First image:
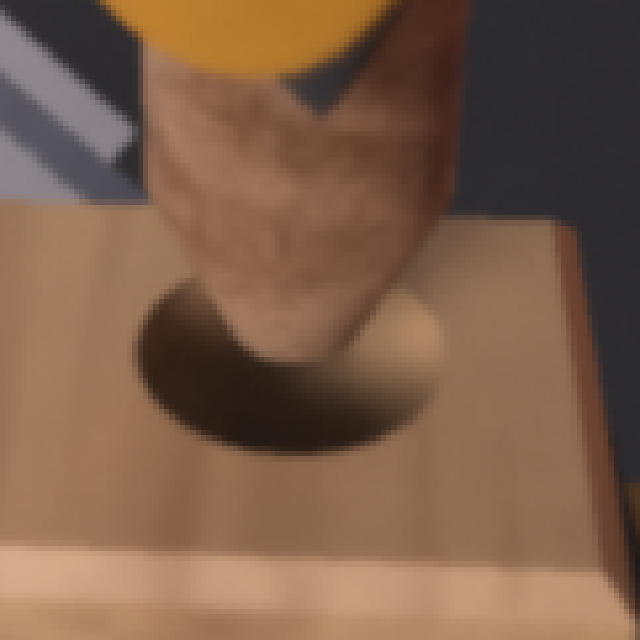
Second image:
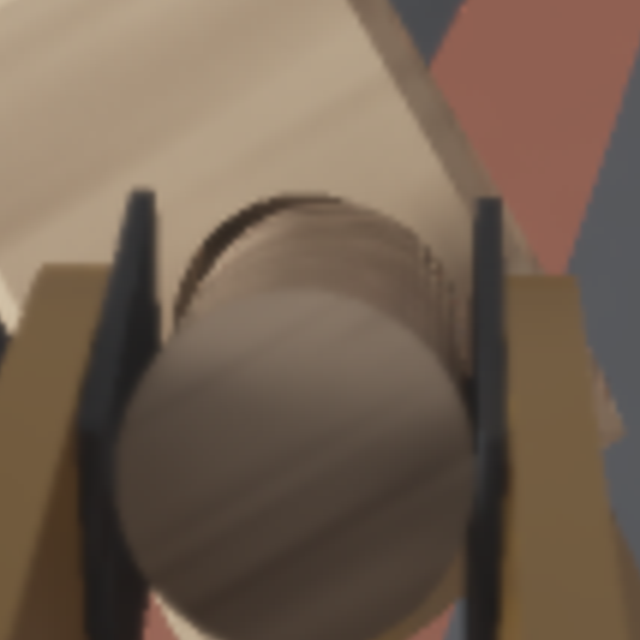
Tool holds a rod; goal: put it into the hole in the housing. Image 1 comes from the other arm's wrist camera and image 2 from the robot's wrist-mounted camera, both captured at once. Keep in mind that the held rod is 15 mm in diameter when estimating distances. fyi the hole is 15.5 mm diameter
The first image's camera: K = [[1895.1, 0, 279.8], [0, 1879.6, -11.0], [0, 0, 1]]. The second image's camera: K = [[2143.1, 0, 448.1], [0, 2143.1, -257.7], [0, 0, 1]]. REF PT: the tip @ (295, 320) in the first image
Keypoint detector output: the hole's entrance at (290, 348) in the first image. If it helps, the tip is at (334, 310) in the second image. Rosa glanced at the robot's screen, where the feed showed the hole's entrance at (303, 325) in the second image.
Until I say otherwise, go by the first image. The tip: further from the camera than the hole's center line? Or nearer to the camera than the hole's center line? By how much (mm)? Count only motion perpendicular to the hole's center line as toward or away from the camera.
Further, 2.1 mm
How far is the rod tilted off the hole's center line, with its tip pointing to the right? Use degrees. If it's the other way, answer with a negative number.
0
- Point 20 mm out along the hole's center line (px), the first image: (300, 1)
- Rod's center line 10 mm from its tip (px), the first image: (300, 157)
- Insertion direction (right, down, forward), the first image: [-0.02, 0.88, 0.48]
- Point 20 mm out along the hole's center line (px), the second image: (280, 399)
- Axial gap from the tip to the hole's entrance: 0.1 mm
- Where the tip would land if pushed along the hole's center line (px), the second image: (335, 310)
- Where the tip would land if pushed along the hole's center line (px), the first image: (295, 322)
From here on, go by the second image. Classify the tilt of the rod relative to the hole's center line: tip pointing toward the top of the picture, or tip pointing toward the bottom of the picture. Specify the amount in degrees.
0 deg
